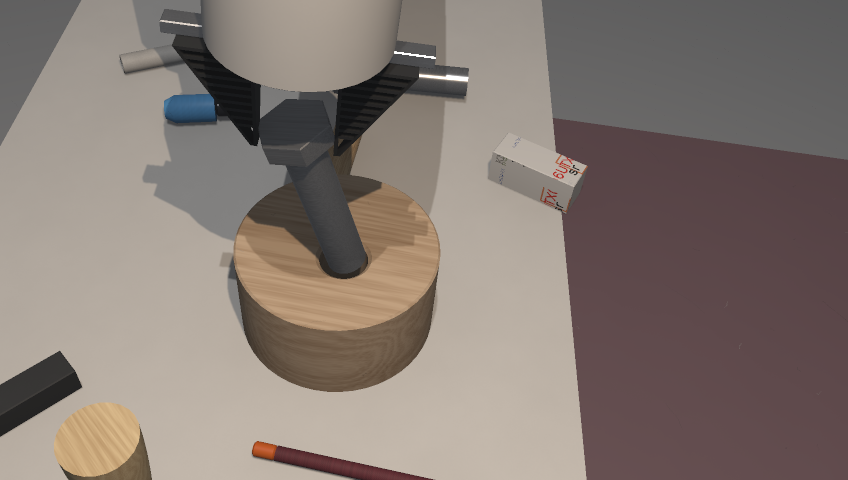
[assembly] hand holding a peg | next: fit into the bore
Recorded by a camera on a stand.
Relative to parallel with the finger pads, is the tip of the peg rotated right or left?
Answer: Right
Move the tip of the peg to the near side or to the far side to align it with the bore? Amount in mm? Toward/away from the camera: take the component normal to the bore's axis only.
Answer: Far side, 3.4 mm
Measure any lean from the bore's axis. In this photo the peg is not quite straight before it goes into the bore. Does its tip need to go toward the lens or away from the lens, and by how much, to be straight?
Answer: Toward the lens, 2.0°
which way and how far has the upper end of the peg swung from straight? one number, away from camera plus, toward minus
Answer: -2.0°
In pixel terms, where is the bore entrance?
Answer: (343, 257)
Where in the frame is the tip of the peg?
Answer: (346, 257)
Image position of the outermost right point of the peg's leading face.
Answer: (365, 255)
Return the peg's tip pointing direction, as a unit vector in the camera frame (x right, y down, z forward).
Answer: [0.17, 0.62, 0.77]
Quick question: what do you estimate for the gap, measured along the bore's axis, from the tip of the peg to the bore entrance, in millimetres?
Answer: 3.7 mm
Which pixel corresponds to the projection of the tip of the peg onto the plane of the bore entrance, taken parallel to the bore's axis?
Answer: (346, 262)
